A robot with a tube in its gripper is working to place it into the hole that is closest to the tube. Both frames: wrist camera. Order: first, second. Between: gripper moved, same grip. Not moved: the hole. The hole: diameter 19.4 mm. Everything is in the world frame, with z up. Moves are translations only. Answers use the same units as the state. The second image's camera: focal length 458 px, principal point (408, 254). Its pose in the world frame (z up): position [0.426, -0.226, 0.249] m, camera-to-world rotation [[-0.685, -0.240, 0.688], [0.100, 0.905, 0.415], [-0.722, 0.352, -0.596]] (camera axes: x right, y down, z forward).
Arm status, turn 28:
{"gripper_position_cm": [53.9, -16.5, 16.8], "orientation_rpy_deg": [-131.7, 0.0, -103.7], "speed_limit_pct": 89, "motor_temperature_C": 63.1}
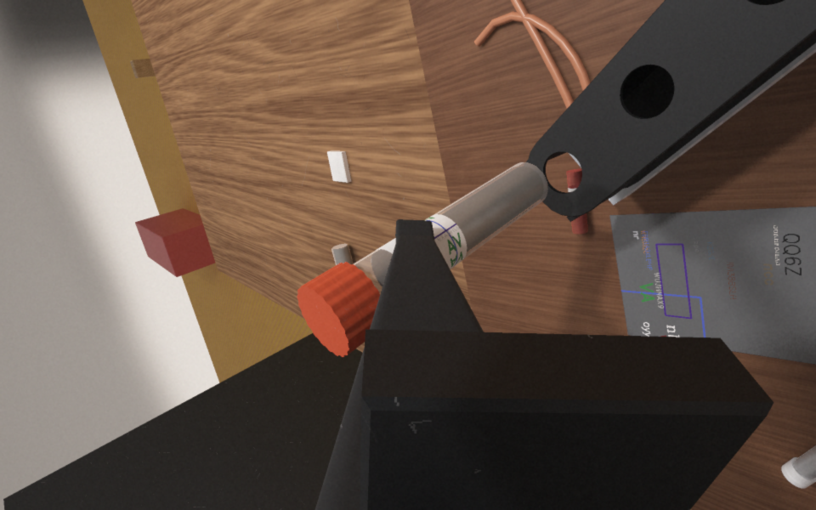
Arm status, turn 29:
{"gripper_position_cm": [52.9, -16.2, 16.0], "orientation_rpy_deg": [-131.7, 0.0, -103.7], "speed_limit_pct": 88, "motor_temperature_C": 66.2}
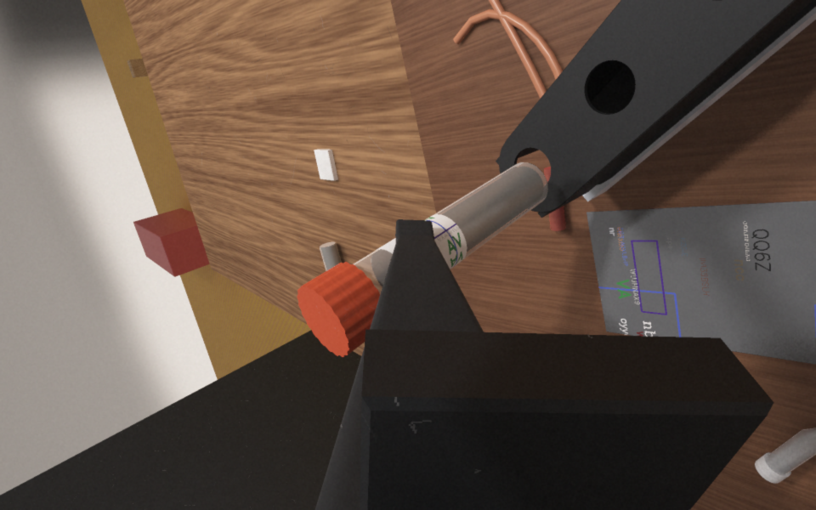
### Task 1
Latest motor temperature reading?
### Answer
66.2 C
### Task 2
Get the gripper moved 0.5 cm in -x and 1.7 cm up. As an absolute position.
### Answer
[52.4, -16.2, 17.7]
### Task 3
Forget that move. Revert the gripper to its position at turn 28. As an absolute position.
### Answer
[53.9, -16.5, 16.8]
